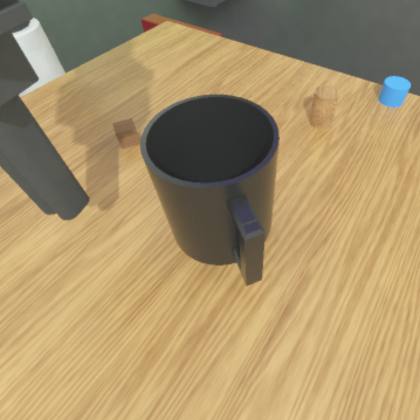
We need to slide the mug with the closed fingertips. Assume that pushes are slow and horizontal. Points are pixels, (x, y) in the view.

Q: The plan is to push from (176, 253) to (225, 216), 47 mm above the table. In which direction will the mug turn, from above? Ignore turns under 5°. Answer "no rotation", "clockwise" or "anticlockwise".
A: anticlockwise
